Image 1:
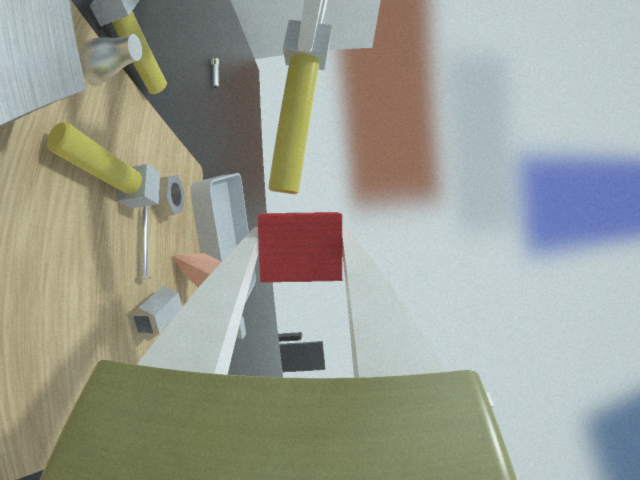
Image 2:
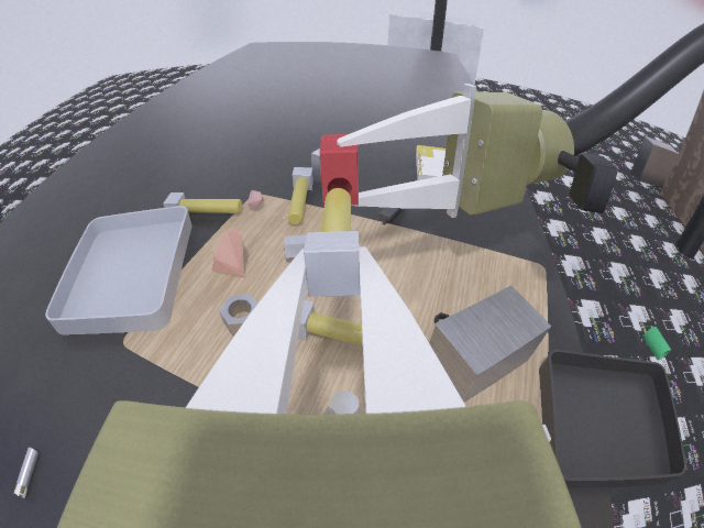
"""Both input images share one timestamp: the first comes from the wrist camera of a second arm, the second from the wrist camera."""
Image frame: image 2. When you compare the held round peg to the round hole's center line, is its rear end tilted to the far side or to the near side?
Near side

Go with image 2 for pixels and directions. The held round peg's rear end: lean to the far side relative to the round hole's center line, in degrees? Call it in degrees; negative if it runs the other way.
-9

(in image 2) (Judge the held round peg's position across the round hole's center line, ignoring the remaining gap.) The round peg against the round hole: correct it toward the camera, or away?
toward the camera

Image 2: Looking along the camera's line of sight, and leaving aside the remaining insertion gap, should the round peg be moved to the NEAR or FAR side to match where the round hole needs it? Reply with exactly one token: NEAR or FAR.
NEAR
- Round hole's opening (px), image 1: (287, 213)
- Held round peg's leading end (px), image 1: (283, 192)
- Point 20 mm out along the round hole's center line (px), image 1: (287, 176)
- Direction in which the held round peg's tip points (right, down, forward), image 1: [-0.15, 0.98, 0.10]
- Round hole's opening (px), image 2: (339, 188)
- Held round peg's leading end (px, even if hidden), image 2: (338, 199)
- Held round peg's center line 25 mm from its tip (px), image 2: (337, 213)
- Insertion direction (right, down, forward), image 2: [-0.01, -0.63, 0.77]
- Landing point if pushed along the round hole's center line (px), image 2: (338, 191)
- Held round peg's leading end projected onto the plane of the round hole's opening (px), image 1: (283, 213)
